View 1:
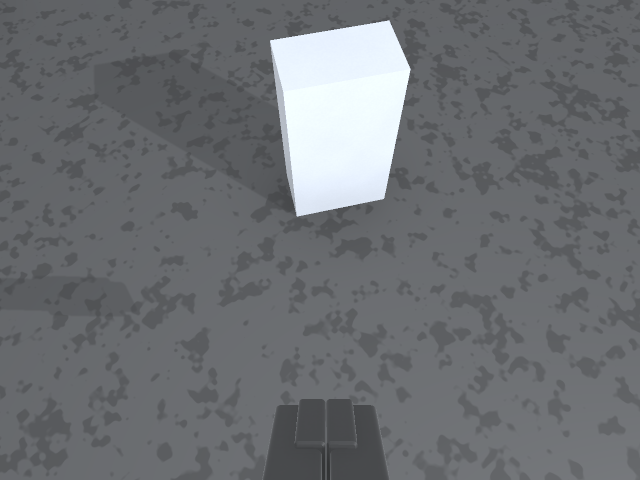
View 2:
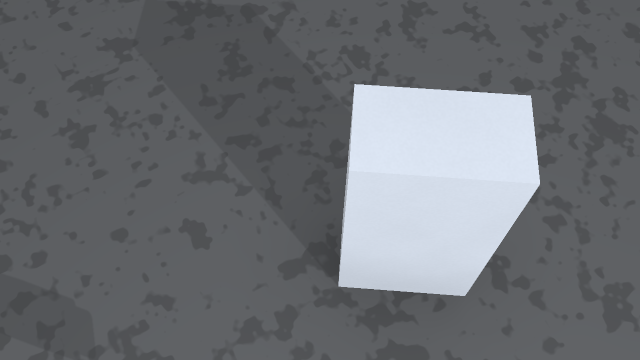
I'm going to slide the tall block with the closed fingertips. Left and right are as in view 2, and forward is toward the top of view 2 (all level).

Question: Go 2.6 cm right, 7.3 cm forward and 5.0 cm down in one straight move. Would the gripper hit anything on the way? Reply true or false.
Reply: false
